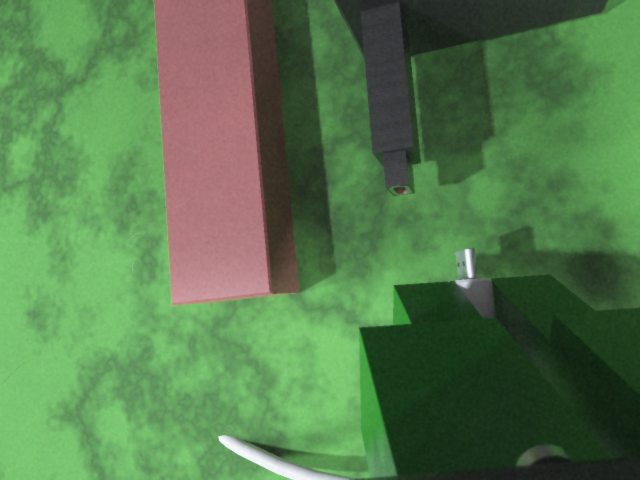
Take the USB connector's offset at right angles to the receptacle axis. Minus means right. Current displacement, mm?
-13.4 mm
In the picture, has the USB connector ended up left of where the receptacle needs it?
No
